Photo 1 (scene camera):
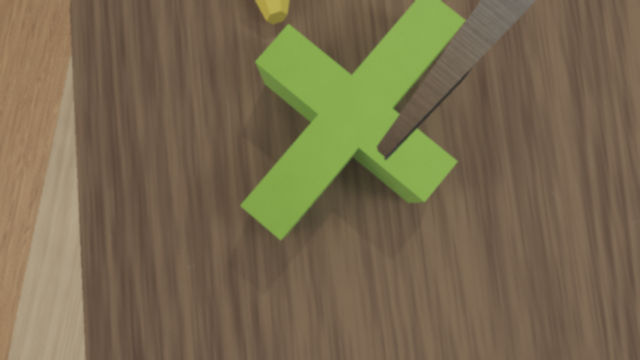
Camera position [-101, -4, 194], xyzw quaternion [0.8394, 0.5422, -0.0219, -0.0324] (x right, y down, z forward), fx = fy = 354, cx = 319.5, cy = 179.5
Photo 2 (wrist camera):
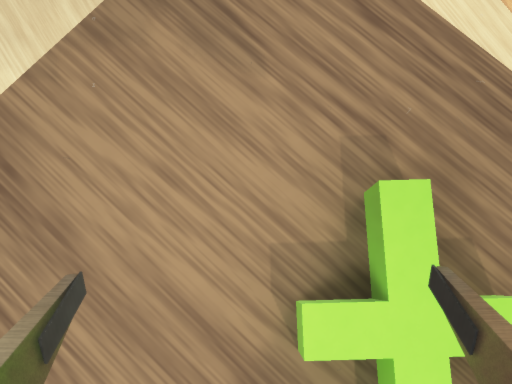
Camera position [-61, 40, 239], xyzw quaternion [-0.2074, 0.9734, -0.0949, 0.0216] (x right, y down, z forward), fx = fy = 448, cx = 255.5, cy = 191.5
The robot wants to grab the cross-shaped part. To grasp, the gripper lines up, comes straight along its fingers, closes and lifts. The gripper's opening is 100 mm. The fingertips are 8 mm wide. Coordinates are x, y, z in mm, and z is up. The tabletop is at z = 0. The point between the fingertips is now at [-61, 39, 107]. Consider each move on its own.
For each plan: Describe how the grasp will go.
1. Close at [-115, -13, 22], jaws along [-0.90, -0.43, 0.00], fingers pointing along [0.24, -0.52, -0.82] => It's held firmly, and lifts cleanly.
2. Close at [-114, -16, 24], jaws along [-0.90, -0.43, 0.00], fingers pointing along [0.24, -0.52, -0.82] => It's held firmly, and lifts cleanly.
